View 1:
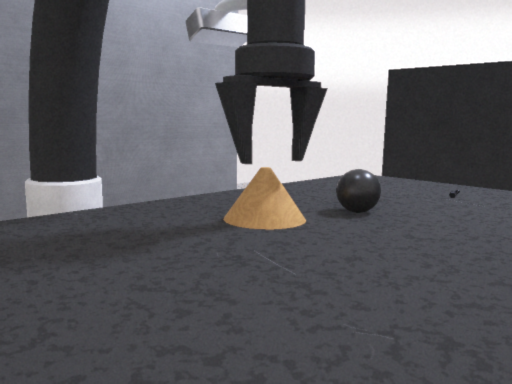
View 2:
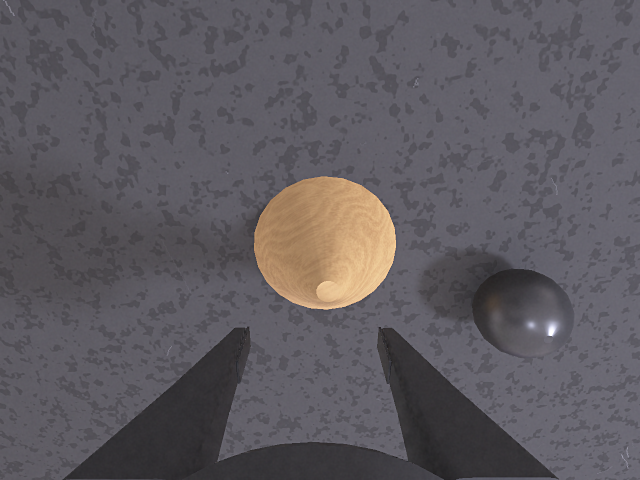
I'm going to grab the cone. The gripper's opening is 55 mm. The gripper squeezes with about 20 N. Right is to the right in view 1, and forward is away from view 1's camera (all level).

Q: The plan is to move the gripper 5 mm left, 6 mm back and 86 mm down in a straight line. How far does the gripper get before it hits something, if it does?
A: About 34 mm
